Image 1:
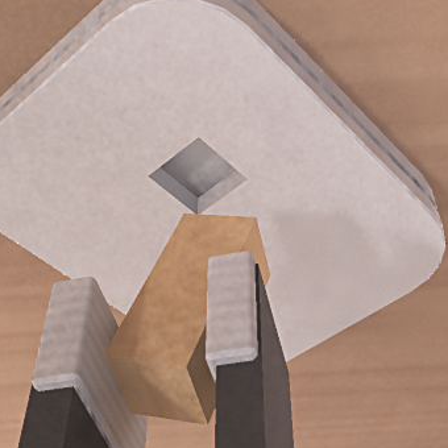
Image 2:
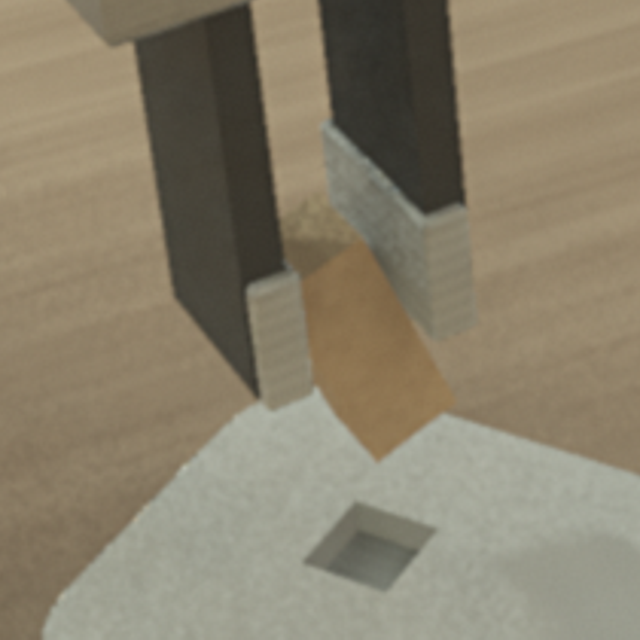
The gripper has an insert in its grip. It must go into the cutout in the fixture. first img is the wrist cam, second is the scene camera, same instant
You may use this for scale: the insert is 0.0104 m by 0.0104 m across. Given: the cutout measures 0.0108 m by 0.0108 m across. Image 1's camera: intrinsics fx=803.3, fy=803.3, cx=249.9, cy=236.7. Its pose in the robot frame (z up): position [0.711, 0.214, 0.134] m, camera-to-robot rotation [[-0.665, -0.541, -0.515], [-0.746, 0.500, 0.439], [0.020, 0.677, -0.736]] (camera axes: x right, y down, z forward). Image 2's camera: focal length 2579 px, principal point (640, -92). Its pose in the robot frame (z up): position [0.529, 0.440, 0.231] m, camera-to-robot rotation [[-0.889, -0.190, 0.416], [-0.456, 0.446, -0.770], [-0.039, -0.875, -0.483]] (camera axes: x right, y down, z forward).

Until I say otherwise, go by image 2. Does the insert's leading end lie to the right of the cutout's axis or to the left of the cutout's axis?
Right

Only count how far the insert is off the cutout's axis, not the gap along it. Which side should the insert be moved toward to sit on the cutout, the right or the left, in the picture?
left

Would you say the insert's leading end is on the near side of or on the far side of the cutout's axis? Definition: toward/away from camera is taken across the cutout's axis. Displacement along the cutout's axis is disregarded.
Far side

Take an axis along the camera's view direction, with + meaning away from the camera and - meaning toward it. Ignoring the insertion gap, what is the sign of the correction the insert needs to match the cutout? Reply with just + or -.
-

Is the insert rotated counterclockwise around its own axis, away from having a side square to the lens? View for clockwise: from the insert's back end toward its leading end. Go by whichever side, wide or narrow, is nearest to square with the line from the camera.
Yes

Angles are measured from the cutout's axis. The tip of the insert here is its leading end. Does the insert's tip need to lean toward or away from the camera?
It needs to lean toward the camera.

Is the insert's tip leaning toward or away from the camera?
It's leaning away from the camera.

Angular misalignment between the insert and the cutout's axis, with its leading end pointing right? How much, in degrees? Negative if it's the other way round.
18.3

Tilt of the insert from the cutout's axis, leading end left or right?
Right

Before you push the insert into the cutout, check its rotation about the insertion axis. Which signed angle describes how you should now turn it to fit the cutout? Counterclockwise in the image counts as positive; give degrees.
+30.1°

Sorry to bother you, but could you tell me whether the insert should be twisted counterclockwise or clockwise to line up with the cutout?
Counterclockwise
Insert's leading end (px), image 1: (227, 244)
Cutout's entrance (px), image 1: (198, 177)
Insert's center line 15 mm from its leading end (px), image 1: (188, 324)
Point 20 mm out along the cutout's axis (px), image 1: (193, 270)
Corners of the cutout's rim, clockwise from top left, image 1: (147, 176), (198, 136), (247, 179), (197, 215)
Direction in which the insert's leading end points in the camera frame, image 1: [0.30, -0.66, 0.69]
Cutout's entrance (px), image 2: (370, 545)
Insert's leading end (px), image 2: (394, 407)
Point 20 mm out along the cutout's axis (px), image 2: (353, 401)
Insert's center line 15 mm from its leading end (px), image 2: (338, 313)
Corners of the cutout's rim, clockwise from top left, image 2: (355, 500), (439, 528), (386, 593), (301, 563)
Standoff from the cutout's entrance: 16 mm
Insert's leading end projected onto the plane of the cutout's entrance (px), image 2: (407, 526)
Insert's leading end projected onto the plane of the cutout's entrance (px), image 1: (227, 170)
